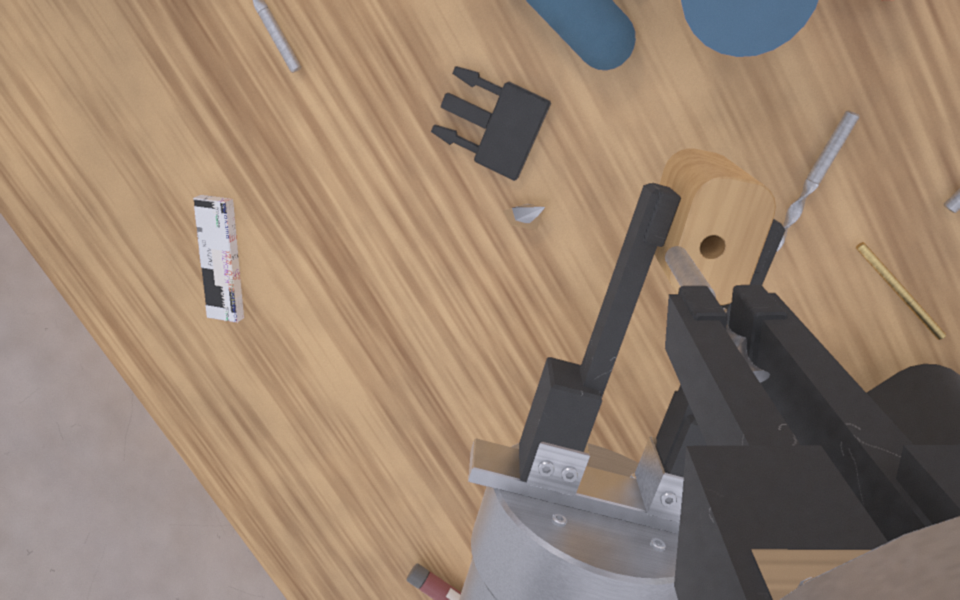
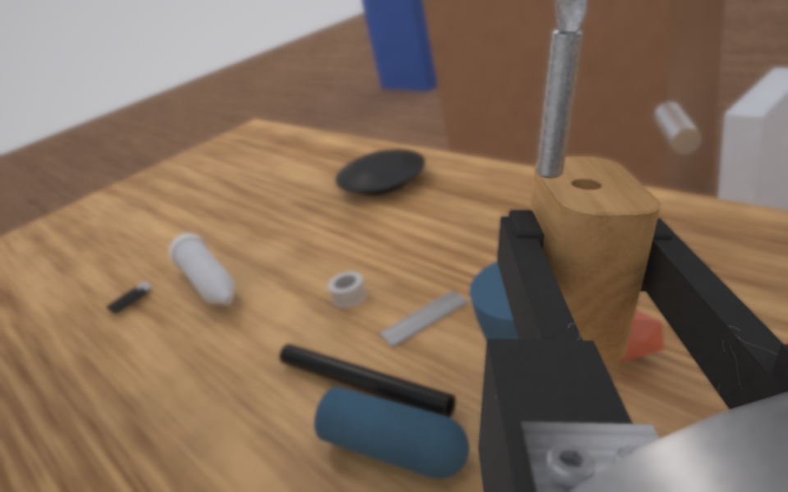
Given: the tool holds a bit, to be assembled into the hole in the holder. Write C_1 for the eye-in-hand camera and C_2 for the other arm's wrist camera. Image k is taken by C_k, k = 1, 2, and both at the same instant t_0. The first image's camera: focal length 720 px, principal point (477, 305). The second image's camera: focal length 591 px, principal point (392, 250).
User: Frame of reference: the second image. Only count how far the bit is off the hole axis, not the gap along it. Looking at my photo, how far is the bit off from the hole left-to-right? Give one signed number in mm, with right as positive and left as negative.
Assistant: -8.8 mm
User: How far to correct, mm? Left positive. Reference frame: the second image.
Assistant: -8.8 mm
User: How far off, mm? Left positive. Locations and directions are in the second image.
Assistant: 8.8 mm
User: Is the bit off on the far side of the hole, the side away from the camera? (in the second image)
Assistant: No
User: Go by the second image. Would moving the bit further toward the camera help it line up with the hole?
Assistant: No
